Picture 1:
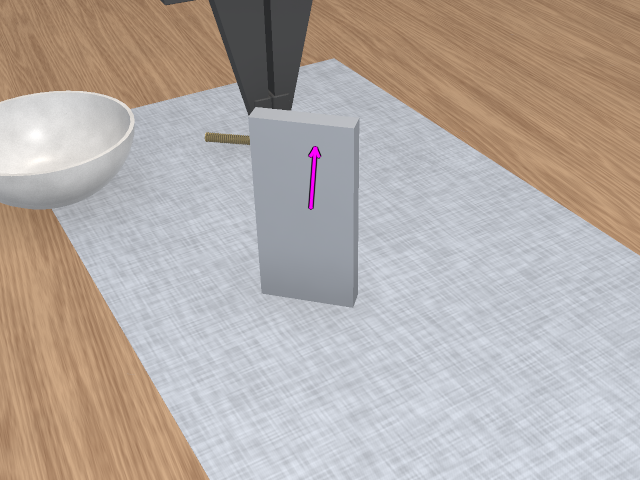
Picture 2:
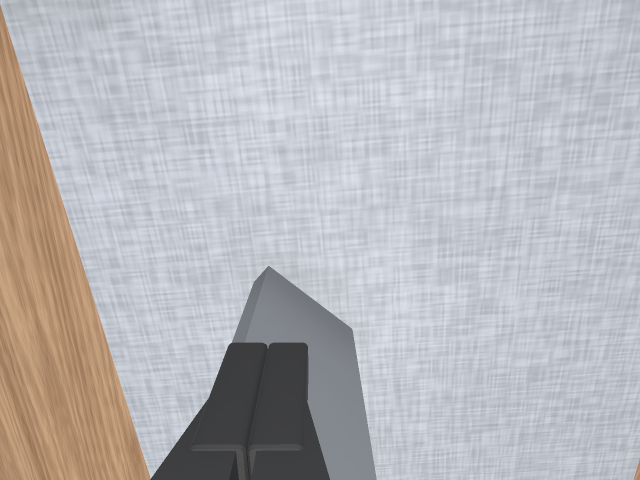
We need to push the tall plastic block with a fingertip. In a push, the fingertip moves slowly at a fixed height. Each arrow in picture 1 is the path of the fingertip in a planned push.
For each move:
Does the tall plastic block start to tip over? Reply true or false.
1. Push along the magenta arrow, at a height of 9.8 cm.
true
